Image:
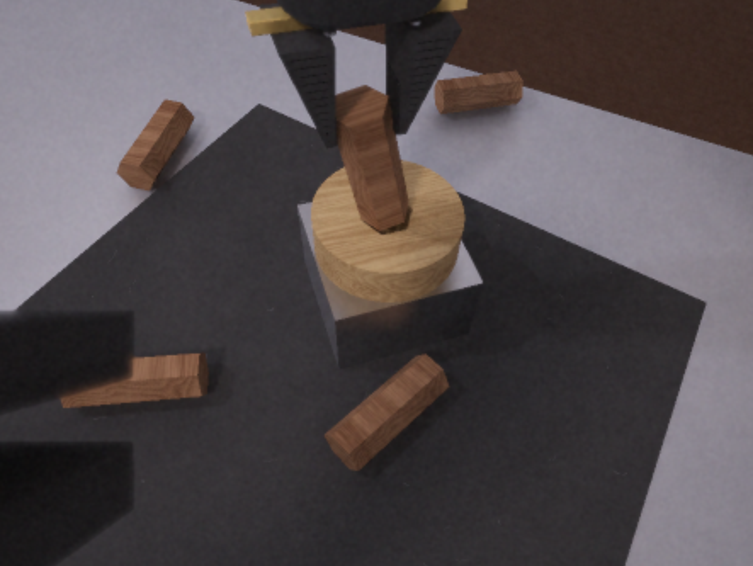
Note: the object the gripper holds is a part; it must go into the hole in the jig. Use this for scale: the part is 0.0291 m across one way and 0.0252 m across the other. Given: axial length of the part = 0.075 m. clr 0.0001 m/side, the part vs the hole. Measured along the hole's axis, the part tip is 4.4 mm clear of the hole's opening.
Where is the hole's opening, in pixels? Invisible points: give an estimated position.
(387, 214)
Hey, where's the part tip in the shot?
(385, 210)
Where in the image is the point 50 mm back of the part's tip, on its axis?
(368, 145)
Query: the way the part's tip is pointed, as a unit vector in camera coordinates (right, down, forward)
[0.10, 0.52, 0.85]
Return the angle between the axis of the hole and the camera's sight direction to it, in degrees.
42°
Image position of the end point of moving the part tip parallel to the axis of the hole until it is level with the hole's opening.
(384, 215)
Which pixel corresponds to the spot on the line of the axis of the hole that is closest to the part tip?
(387, 209)
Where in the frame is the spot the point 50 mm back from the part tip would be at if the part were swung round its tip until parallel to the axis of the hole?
(387, 141)
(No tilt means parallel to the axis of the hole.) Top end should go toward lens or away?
away
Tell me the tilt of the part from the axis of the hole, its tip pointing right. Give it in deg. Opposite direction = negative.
11
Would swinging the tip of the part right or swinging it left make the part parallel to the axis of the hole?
left
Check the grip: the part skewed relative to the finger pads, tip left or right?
right
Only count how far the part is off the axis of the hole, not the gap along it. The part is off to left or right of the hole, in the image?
Left
